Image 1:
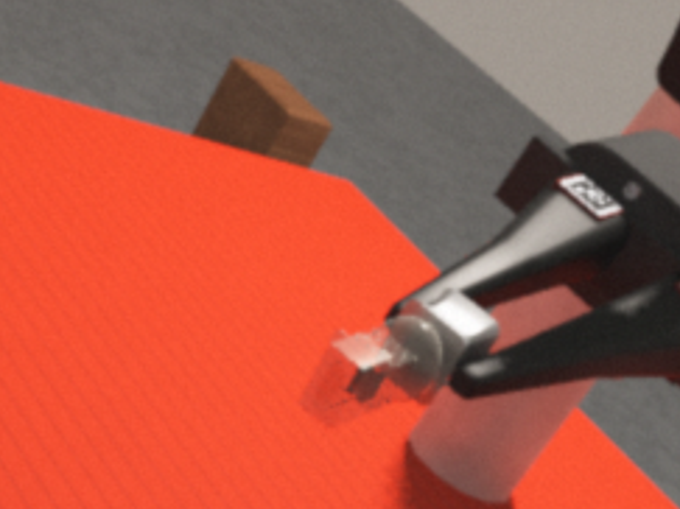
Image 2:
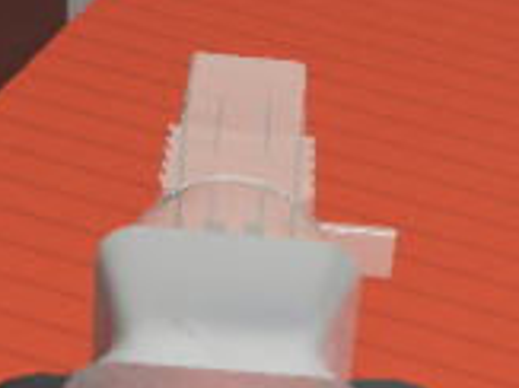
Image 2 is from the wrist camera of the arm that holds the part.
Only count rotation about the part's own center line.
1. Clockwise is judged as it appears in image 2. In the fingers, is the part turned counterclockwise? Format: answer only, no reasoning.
No
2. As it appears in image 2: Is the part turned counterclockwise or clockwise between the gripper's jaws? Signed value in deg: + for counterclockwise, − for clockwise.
-4
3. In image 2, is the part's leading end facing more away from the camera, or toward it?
Away
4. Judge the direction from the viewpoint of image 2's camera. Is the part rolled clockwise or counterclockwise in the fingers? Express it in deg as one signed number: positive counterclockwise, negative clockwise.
-4
